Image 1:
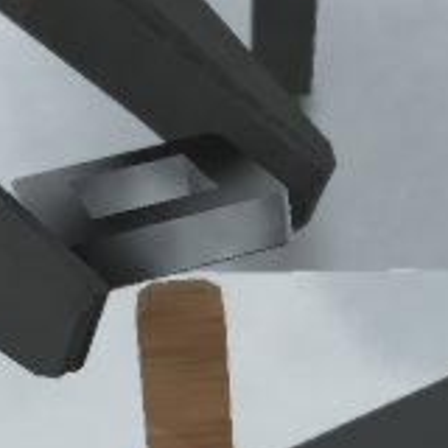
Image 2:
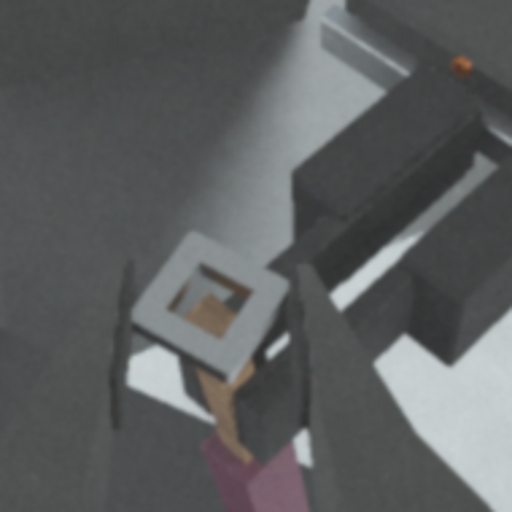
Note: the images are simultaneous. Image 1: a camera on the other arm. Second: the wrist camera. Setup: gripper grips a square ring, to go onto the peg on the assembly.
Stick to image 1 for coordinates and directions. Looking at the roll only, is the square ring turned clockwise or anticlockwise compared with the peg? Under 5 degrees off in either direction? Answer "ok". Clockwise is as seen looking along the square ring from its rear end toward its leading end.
anticlockwise

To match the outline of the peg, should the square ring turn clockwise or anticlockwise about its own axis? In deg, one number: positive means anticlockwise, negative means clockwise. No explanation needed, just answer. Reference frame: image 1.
-14

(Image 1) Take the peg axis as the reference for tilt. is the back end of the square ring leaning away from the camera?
no

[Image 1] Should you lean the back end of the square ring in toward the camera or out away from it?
away

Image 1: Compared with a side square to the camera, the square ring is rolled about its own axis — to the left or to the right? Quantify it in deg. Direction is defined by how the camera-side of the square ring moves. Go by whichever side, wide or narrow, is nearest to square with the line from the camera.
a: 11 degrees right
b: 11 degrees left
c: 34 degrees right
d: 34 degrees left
a

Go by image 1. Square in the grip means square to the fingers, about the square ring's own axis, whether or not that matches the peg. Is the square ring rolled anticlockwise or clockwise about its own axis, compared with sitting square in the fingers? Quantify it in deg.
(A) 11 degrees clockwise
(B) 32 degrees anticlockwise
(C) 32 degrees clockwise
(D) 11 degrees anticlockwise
C

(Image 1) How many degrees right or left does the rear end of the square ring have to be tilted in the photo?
6° right.

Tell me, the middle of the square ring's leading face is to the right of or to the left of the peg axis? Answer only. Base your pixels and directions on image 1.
left

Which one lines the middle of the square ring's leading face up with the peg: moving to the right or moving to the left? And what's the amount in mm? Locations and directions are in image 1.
2.1 mm right

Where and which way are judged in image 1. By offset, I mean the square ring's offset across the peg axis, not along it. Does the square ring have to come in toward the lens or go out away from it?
in

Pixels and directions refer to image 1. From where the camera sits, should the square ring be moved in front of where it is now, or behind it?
in front
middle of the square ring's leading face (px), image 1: (149, 234)
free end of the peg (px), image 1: (178, 288)
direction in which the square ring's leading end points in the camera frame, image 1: [0.15, 0.89, 0.42]
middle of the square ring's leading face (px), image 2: (210, 312)
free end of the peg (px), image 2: (208, 315)
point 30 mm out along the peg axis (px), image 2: (180, 222)
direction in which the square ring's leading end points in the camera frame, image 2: [0.00, 0.51, 0.86]
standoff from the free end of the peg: 4.7 mm
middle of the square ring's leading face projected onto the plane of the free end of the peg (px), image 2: (214, 325)
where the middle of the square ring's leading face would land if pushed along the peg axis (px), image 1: (154, 287)
